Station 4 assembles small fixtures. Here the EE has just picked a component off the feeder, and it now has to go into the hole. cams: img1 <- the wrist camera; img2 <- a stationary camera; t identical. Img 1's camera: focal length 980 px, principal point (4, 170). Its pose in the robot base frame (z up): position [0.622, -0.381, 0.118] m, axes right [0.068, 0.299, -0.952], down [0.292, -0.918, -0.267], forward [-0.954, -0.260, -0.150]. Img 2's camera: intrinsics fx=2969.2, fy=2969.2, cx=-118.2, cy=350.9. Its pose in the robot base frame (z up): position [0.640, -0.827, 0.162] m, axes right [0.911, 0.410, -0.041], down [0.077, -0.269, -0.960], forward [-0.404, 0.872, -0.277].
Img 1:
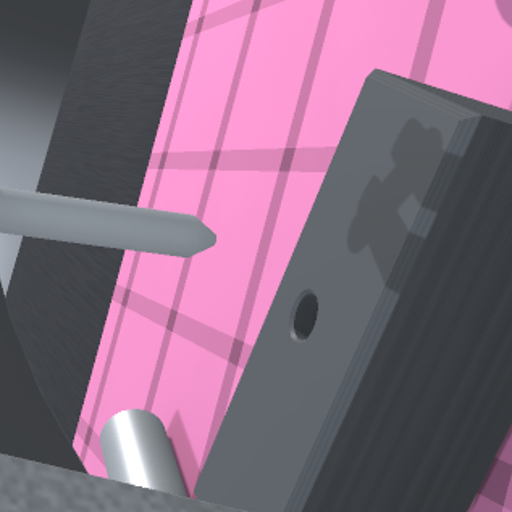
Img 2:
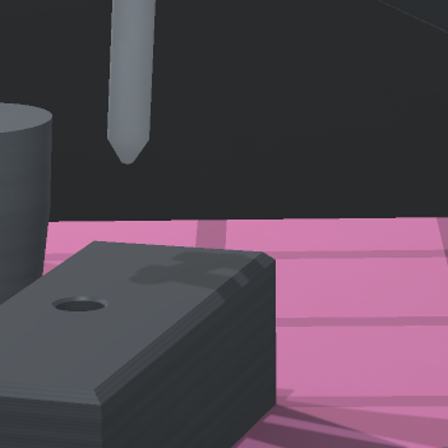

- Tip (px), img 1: (213, 239)
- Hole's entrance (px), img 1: (303, 315)
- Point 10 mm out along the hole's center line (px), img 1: (243, 299)
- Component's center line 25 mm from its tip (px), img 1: (47, 216)
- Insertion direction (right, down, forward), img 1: [0.95, 0.27, 0.15]
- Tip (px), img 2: (127, 161)
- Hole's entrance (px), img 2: (80, 303)
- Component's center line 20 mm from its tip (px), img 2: (132, 33)
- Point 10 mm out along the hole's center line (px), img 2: (78, 238)
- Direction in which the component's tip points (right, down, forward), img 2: [-0.01, 0.92, 0.40]
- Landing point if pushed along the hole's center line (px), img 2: (129, 290)
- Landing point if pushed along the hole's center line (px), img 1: (338, 274)

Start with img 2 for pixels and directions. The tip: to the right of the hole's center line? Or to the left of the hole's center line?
Right

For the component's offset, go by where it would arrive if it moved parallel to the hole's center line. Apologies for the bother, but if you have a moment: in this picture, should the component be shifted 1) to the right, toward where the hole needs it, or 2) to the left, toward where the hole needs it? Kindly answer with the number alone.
2

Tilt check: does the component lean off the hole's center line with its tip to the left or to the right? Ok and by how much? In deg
Left, 3 deg

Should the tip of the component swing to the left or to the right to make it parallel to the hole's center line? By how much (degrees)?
Right, 3 deg

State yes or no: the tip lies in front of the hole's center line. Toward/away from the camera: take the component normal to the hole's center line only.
No

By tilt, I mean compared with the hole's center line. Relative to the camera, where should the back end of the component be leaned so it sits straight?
Away from the camera

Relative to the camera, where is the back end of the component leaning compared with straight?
Toward the camera

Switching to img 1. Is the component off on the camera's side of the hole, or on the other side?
the camera's side

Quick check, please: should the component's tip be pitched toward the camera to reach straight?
Yes

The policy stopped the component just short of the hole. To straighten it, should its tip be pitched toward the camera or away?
Its tip should be pitched toward the camera.
